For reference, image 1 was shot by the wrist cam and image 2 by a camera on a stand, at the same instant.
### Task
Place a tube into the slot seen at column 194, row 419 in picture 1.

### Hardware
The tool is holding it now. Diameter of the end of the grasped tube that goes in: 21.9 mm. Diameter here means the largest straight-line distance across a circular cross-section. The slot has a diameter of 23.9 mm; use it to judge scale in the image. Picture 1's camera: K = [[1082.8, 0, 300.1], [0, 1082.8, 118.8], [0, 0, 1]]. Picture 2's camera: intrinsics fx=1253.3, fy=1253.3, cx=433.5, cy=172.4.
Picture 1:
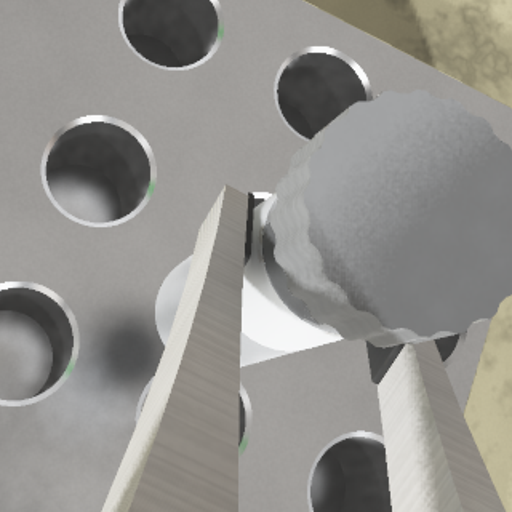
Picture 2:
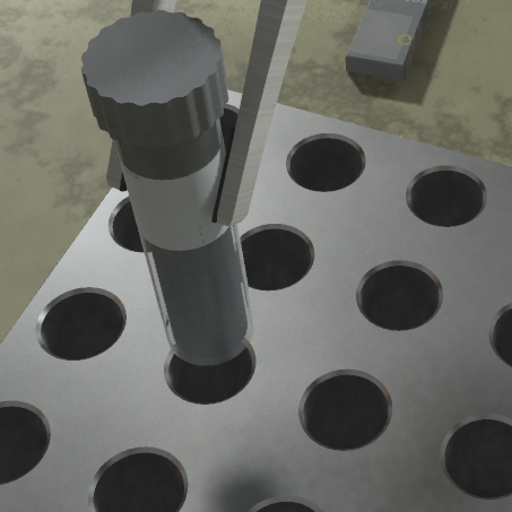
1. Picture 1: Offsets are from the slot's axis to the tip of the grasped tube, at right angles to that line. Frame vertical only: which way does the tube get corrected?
Toward the bottom
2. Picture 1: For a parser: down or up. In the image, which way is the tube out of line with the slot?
up
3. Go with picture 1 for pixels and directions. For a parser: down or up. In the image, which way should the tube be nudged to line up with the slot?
down
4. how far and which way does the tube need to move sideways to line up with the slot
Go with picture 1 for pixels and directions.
7.2 mm right
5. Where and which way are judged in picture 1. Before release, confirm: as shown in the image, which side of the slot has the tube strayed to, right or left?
Left
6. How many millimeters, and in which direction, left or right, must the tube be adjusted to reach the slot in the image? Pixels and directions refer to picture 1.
7.2 mm, right
